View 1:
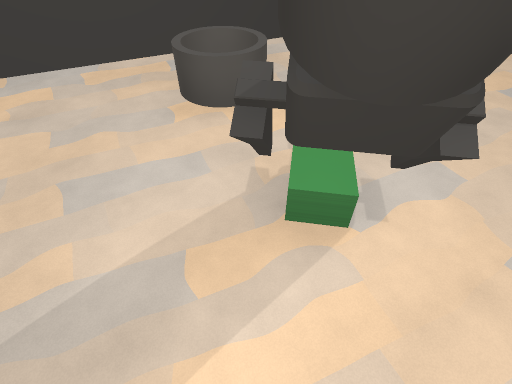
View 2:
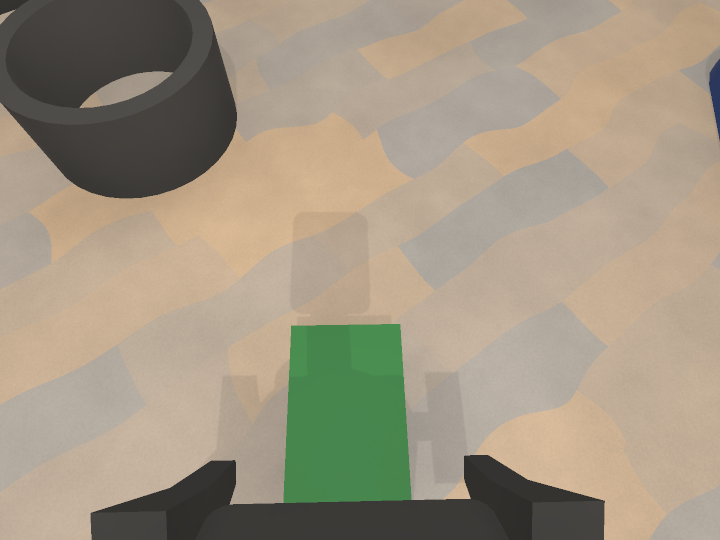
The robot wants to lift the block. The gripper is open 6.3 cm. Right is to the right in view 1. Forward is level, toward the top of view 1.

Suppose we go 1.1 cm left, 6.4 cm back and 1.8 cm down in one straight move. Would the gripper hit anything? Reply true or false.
false
